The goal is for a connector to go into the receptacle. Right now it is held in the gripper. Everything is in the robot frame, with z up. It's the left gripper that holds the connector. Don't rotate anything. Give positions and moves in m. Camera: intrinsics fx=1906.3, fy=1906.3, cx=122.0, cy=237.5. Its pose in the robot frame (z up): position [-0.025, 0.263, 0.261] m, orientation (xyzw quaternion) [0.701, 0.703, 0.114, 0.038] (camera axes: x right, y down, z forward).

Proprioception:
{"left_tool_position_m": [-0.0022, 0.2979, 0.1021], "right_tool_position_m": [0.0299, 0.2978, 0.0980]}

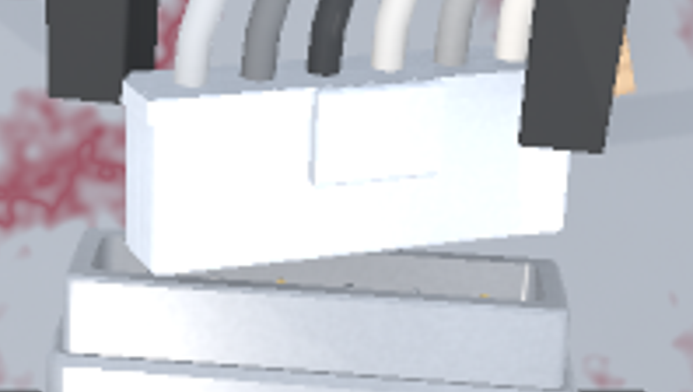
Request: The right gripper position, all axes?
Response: [0.0299, 0.2978, 0.0980]
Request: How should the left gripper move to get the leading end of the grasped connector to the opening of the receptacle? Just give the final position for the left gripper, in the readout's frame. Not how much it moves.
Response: [0.0006, 0.2954, 0.1012]
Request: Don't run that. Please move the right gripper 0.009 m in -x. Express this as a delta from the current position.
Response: [-0.0090, 0.0000, 0.0000]
